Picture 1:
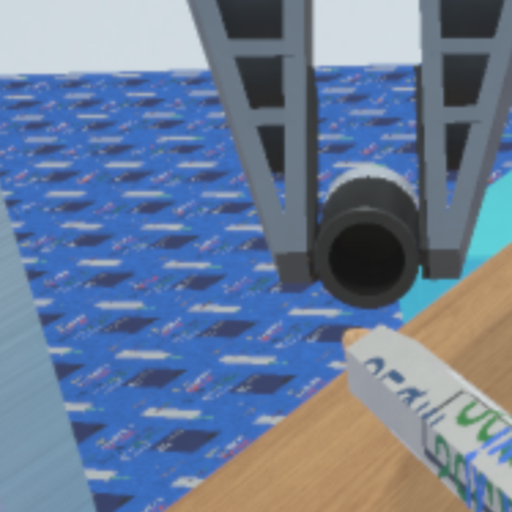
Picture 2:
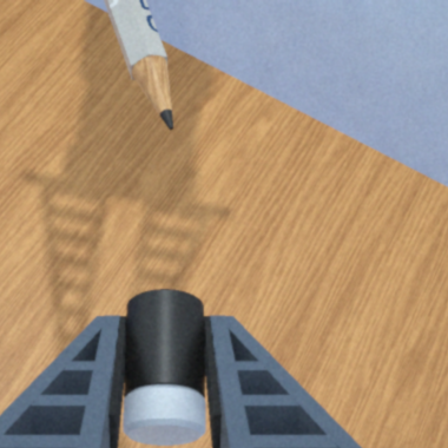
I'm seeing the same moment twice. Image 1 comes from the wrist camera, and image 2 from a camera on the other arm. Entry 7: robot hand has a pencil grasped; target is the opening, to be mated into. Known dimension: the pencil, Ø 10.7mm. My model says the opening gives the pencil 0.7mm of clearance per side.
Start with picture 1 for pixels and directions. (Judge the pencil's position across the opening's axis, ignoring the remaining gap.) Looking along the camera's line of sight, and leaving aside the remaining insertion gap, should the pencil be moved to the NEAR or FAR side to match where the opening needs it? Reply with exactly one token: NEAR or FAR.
FAR

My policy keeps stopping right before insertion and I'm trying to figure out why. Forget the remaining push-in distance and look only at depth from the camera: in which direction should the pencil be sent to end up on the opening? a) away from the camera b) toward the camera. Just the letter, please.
a

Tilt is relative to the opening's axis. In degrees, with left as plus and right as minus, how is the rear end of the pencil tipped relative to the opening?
-16°

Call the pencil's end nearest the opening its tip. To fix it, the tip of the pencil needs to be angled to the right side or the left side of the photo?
It needs to be angled to the right side.

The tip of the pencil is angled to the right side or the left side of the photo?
It is angled to the left side.

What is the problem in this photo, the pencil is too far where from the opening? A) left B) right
A

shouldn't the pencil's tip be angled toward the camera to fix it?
yes
